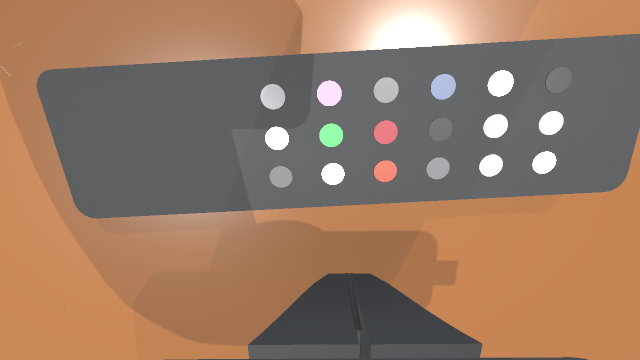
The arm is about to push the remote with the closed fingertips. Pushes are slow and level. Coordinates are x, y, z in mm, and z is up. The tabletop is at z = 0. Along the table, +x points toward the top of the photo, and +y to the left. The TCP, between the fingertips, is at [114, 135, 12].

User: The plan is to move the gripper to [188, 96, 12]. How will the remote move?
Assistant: It slides, and turns counterclockwise by about 25° (seen from above).

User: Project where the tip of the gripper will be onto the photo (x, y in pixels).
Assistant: [488, 74]

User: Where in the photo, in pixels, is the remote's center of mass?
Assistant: [342, 128]

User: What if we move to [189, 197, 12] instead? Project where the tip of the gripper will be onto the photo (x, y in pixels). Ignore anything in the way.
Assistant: [145, 71]

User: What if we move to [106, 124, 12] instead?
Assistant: [377, 301]

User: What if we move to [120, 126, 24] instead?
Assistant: [380, 291]
